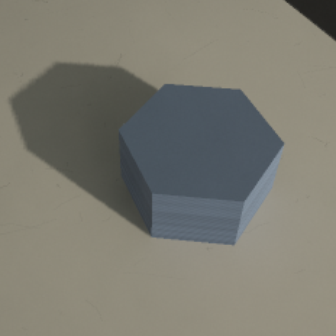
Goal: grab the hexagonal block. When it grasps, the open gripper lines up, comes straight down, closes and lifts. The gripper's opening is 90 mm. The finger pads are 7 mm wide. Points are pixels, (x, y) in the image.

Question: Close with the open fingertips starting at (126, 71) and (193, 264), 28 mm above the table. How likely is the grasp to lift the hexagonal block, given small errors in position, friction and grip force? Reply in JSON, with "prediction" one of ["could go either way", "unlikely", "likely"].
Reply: {"prediction": "could go either way"}
